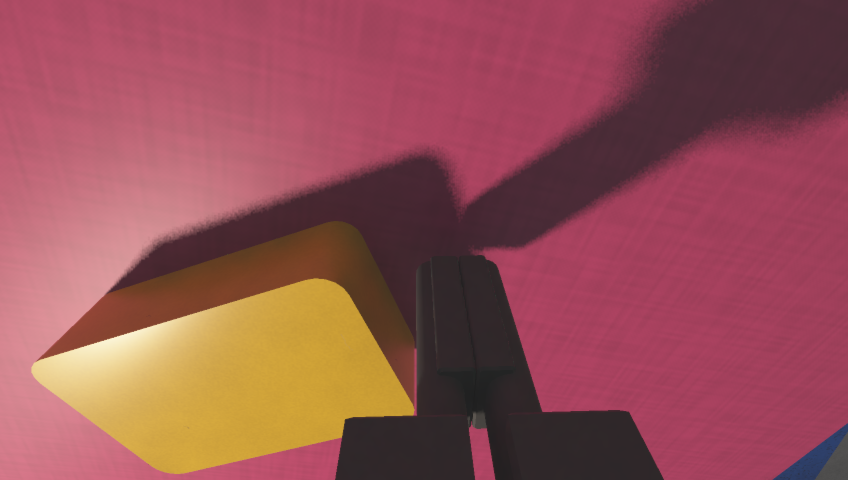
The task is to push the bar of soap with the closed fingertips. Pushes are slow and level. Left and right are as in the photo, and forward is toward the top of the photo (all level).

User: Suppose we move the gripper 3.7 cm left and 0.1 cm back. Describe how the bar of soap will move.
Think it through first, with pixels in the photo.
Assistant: The push goes from [456, 283] to [323, 286].
In the photo, it goes mostly left.
The center of mass is at [250, 357].
The push's line passes above the center of mass.
Pushing left, above the center of mass, turns it counterclockwise.
Answer: It slides, and turns counterclockwise by about 15° (seen from above).
